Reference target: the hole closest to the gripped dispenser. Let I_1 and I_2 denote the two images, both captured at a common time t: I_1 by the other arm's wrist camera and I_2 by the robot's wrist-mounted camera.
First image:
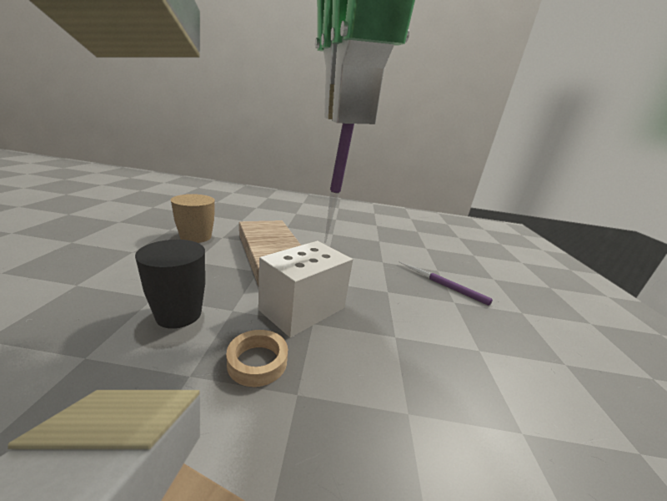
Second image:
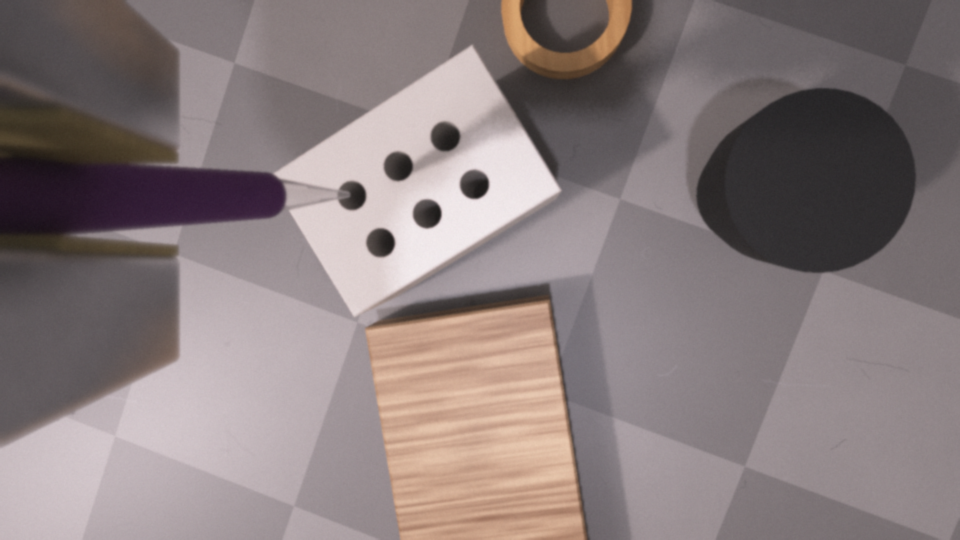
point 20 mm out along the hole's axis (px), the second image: (318, 189)
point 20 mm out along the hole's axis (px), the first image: (330, 225)
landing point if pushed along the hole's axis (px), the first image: (323, 255)
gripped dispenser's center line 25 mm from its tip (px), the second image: (285, 195)

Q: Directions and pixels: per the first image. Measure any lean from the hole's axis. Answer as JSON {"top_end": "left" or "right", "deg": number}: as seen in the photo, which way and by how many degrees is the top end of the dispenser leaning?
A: {"top_end": "right", "deg": 4}

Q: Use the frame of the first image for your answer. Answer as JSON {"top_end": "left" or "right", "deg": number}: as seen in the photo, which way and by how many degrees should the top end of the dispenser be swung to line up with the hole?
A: {"top_end": "left", "deg": 4}

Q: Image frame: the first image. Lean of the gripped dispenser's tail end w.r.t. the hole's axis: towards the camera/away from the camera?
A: away
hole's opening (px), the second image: (351, 195)
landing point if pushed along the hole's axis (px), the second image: (360, 197)

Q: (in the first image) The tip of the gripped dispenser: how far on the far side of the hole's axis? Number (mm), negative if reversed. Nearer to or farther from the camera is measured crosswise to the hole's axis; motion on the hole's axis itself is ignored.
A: -0.2
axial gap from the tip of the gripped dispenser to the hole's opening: 8.8 mm
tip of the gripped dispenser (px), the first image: (325, 242)
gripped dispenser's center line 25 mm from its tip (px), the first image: (333, 201)
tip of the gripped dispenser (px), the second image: (347, 194)
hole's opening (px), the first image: (326, 256)
